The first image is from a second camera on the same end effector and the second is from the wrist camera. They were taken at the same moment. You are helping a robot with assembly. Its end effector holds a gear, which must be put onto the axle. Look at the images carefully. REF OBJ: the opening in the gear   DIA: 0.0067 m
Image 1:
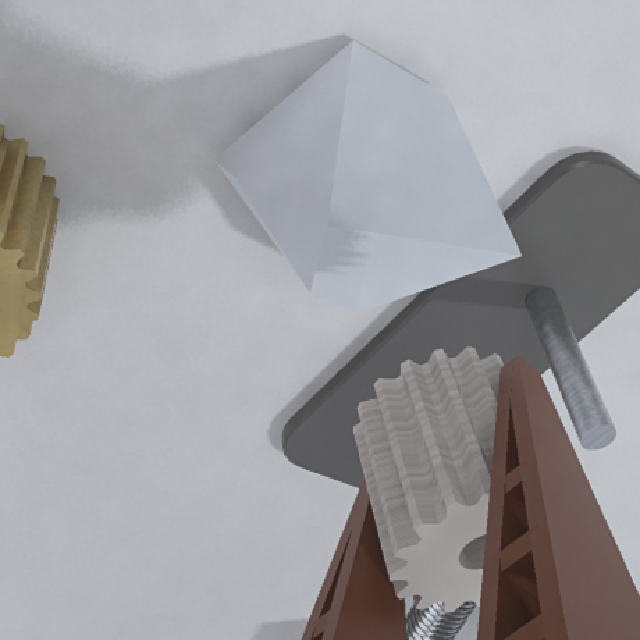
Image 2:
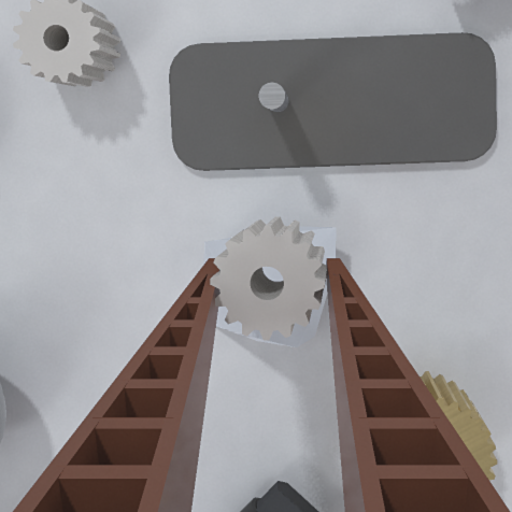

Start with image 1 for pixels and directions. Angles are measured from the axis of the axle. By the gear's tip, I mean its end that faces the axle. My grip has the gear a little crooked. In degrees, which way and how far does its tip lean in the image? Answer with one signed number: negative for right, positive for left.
4°
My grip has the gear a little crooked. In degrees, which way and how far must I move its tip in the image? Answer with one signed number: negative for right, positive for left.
-4°
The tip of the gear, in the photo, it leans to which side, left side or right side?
left
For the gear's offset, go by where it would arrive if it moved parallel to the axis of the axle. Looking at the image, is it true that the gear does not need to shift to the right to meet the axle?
No
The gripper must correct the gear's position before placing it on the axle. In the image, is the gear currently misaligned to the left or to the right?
To the left
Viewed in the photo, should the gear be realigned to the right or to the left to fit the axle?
Right
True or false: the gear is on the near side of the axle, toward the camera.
True
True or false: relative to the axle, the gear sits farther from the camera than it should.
False
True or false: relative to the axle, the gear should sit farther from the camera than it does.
True
